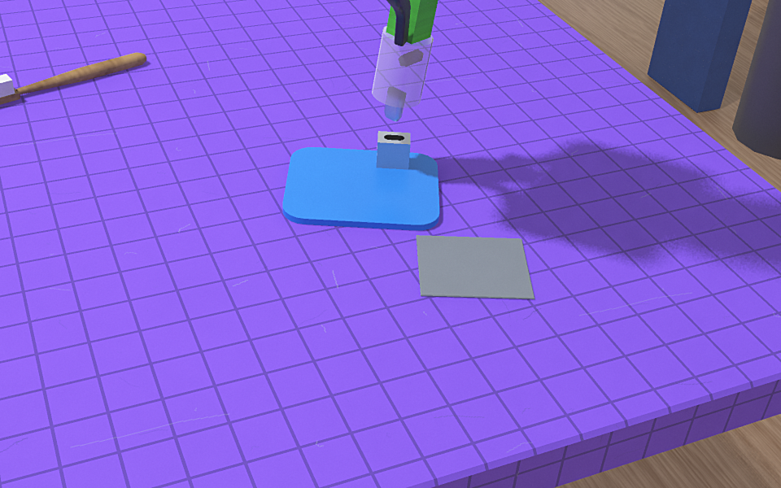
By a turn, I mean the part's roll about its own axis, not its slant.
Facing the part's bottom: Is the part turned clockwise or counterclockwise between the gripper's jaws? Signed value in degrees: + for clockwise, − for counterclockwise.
-13
